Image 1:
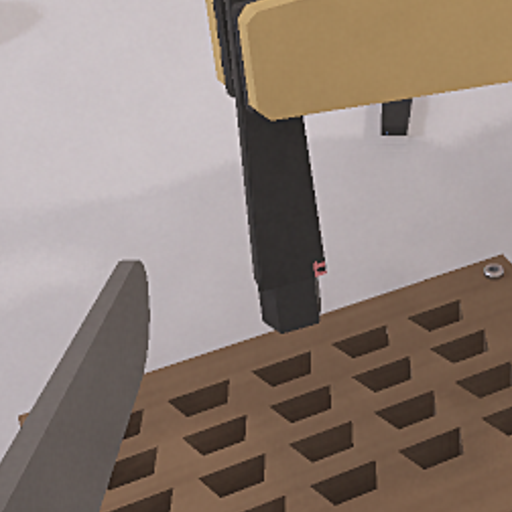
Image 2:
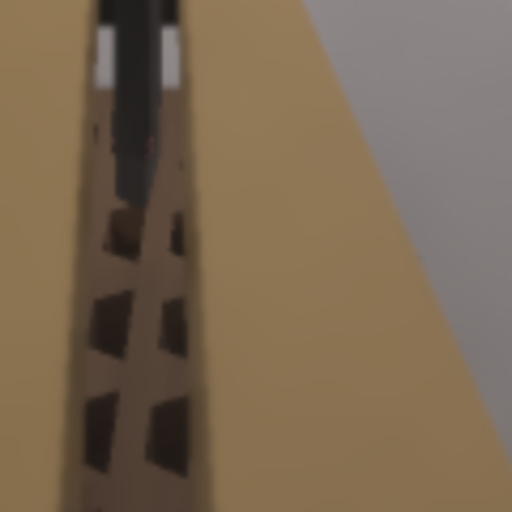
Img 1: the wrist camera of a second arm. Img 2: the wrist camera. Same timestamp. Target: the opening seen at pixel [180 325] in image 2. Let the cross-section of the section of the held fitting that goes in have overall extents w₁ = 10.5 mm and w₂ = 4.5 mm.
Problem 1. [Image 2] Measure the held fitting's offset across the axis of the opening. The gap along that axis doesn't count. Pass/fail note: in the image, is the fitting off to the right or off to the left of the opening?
Off to the left
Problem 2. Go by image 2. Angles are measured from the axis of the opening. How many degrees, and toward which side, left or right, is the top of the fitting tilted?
5 degrees, right
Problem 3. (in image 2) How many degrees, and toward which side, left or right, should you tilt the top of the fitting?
5 degrees, left
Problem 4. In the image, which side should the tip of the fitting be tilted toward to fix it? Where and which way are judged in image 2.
Right
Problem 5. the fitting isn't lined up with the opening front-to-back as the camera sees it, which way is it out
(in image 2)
back, away from the camera
